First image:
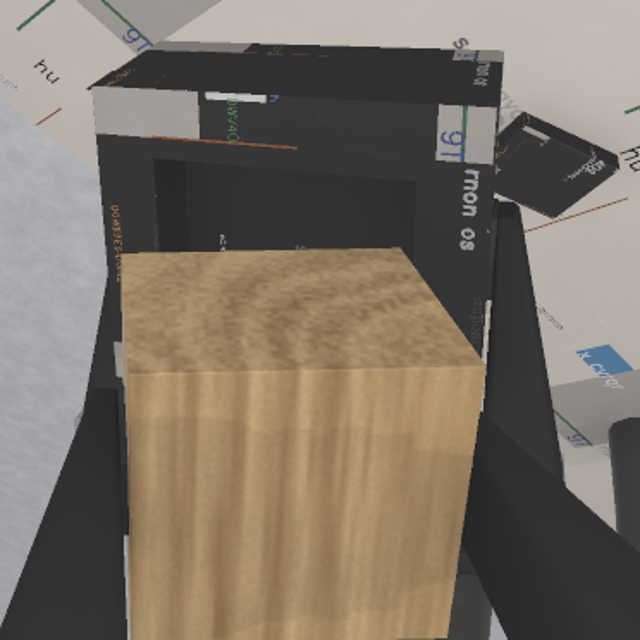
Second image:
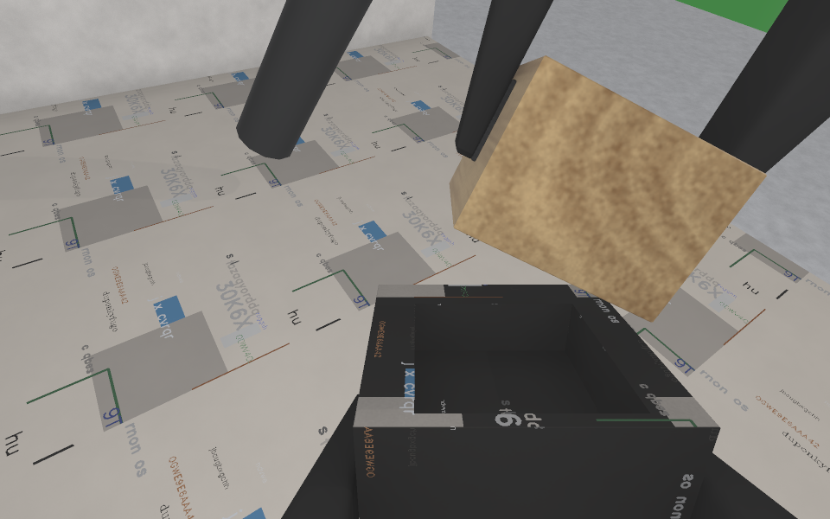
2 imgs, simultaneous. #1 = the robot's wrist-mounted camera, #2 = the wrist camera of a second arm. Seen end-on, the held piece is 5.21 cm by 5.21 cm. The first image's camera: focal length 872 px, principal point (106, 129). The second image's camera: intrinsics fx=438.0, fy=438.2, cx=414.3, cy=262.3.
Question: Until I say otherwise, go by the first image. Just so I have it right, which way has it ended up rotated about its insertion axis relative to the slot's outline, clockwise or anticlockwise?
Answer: Clockwise
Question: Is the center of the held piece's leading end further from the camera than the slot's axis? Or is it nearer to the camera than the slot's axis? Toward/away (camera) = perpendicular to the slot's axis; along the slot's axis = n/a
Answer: Nearer
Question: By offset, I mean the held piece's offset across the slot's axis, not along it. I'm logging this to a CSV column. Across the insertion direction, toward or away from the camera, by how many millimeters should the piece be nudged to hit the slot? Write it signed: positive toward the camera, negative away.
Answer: -2.5
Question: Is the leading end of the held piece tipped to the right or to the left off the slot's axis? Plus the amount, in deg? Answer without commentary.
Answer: 23° left
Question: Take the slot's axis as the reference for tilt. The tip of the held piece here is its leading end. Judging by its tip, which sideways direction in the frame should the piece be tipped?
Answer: Right
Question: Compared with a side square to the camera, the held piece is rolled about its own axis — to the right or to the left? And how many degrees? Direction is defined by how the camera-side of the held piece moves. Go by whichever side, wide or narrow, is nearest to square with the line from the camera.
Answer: 16° right
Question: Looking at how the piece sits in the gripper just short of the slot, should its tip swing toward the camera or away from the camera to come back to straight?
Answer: Its tip should swing 10° toward the camera.
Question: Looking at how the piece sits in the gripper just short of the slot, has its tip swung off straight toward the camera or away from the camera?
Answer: Its tip has swung 10° away from the camera.
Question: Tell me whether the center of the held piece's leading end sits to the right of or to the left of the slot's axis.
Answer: Right
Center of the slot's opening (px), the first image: (278, 286)
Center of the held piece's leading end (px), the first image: (255, 369)
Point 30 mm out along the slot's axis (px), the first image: (241, 357)
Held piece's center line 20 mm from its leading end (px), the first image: (274, 437)
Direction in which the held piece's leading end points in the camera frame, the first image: [-0.01, -0.32, 0.95]
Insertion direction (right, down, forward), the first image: [0.42, -0.32, 0.85]
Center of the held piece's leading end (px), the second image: (532, 241)
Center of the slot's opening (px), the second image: (508, 347)
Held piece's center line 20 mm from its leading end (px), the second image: (571, 177)
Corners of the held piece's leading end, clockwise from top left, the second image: (448, 183), (584, 249), (652, 323), (453, 228)
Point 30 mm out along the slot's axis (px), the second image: (517, 257)
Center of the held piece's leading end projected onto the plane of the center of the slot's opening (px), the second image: (521, 345)
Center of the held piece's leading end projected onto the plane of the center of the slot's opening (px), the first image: (295, 285)
